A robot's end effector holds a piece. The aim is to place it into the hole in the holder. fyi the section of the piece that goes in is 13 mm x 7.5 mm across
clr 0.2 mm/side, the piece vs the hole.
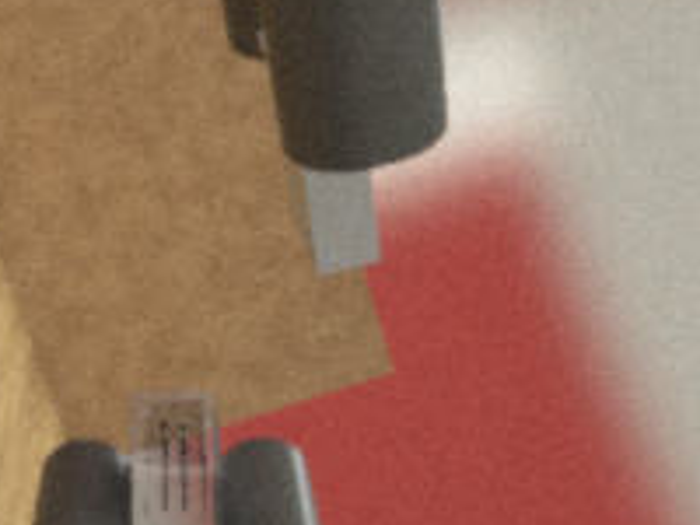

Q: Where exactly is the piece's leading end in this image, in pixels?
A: (334, 240)
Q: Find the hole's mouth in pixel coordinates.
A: (174, 431)
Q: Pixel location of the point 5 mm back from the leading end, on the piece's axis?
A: (330, 207)
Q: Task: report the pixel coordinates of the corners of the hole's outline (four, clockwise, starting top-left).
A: (144, 400), (200, 399), (206, 465), (144, 466)
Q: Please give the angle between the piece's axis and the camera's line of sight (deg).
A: 55
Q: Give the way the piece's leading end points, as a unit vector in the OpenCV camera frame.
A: [0.21, 0.82, 0.53]
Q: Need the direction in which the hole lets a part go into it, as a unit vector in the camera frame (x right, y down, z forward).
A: [0.02, 0.88, 0.48]
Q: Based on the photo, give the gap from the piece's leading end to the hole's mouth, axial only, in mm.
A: 28.2
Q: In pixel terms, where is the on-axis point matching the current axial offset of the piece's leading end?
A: (172, 250)
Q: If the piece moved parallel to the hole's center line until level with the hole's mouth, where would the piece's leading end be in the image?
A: (321, 421)
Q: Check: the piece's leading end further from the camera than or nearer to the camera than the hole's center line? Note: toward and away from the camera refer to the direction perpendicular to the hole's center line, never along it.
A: Further
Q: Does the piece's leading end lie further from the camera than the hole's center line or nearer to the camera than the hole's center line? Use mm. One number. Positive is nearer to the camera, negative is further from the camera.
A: -3.7
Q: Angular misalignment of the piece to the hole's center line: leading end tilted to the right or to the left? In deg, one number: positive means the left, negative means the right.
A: -10
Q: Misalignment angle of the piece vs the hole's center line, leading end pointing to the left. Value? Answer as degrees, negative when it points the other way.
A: -10
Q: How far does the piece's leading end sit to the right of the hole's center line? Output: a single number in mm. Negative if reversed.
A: +19.7
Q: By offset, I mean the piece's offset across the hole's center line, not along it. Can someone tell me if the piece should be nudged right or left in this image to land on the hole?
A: It should be nudged left.
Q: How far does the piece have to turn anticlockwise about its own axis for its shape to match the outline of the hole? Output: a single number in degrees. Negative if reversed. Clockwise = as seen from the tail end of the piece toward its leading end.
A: -6
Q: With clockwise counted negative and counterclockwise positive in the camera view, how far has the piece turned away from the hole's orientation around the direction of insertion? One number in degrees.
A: +6°
